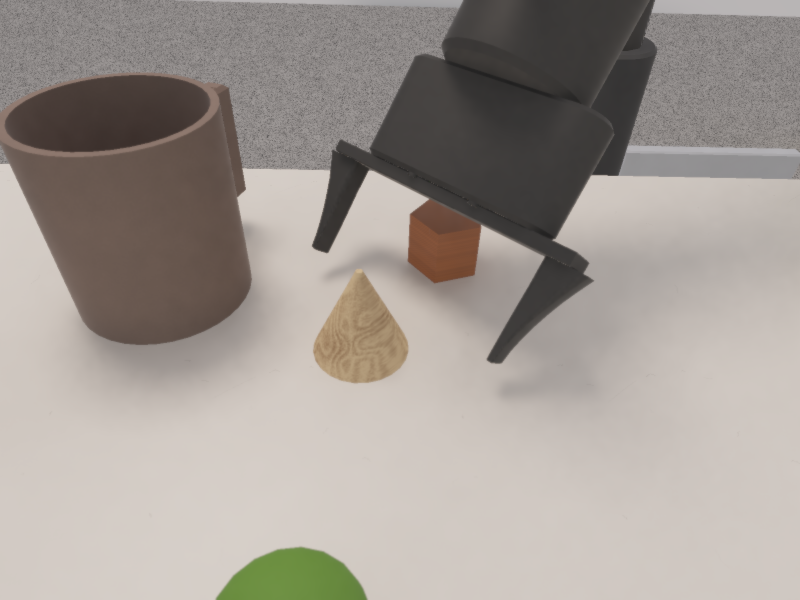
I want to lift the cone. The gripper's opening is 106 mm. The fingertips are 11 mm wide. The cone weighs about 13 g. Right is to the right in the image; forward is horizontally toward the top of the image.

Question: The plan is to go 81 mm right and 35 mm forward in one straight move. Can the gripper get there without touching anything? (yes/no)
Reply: no
